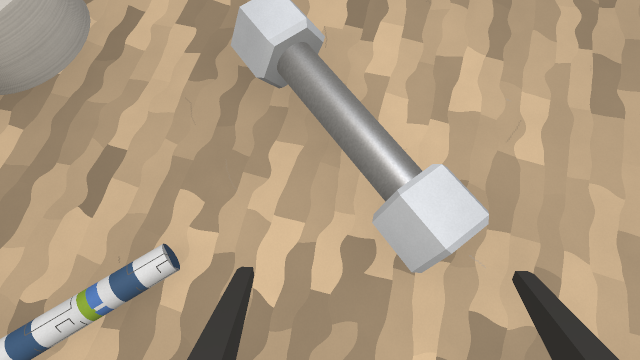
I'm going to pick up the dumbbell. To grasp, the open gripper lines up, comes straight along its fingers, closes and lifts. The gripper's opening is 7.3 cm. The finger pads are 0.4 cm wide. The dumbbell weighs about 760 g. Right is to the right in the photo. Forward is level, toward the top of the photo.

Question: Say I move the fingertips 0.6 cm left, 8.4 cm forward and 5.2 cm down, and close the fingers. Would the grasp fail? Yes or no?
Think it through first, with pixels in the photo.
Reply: Open fingertips: [272, 112] and [416, 112]
Their height above the table: 3.4 cm
Way in: clear.
The fingers overlap it by 0.2 cm from their tips.
They meet a corner or a slope.
That's too steep for friction to hold.
Answer: Yes

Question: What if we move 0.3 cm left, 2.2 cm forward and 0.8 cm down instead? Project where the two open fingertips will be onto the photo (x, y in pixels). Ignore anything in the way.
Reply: [252, 204] and [477, 206]

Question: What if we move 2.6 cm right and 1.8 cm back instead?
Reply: [347, 340] and [629, 345]

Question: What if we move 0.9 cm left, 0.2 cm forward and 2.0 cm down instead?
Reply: [240, 271] and [455, 274]

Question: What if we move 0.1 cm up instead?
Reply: [252, 270] and [515, 274]

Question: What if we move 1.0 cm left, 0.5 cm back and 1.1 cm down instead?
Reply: [228, 290] and [465, 294]

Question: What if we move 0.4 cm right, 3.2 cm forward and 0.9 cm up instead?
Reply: [268, 156] and [523, 157]

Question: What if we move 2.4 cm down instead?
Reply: [267, 277] and [478, 280]
